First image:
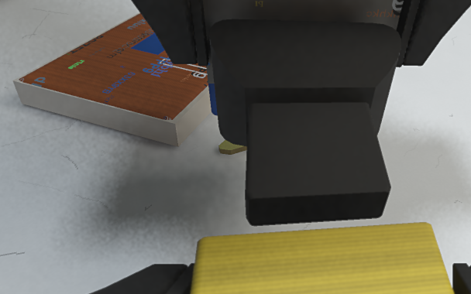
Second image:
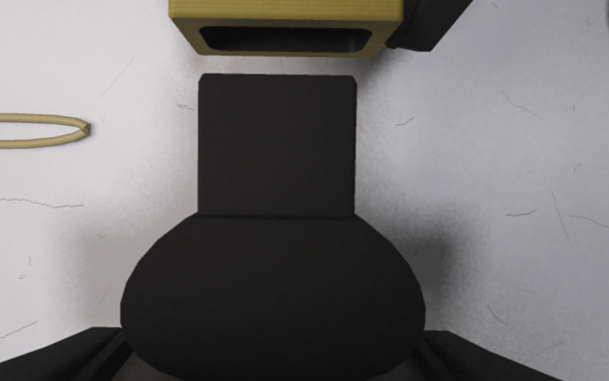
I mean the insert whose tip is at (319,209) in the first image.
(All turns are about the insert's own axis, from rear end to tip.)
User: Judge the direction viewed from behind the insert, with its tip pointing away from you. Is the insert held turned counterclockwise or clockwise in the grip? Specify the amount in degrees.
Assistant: 0°

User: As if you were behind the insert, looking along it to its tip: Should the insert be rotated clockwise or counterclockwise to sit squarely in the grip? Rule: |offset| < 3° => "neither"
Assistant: neither
